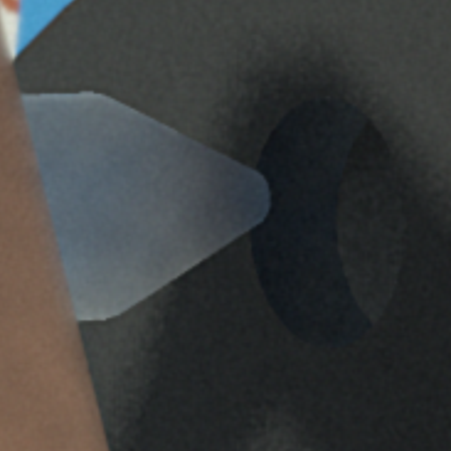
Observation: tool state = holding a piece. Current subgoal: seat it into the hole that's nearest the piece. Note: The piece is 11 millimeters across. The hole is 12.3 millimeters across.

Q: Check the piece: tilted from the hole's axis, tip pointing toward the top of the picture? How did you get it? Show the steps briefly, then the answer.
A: Tip at x=251, y=197
10 mm back along its center line: x=90, y=205
If it were straight, that would be at x=80, y=197
The difference has a component of 8.9 px toward the bottom of the picture
At about 20.64 px/mm, that's 8.9 / 20.64 = 0.4 mm
Its rear end leans asin(0.4 / 10) = 2° that way, so its tip points toward the top of the picture
So: Yes
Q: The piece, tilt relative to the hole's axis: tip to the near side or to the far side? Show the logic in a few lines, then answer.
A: If it were straight, the piece would be seen about 54° from end-on
It's seen about 50° from end-on
Its rear end leans 54 - 50 = 4° to the near side, so its tip points to the far side
So: Far side
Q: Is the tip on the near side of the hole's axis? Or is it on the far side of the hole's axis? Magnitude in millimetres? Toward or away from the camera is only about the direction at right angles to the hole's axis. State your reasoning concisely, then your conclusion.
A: Tip at x=251, y=197, hole at x=323, y=222
Gap along the axis ≈ 1.2 mm
Pushed straight in, it lands at x=272, y=197
Its miss has a component of 51.6 px to the far side
Scale that way ≈ 12.35 px/mm
Offset = 51.6 / 12.35 = 4.2 mm
So: Far side, 4.2 mm
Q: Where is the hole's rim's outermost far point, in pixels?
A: x=249, y=221
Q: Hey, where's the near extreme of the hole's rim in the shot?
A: x=404, y=222
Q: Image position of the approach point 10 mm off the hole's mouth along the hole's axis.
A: x=150, y=222
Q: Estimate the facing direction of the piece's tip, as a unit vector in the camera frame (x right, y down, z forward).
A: [0.89, -0.02, 0.46]
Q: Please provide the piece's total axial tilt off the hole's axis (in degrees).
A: 5°
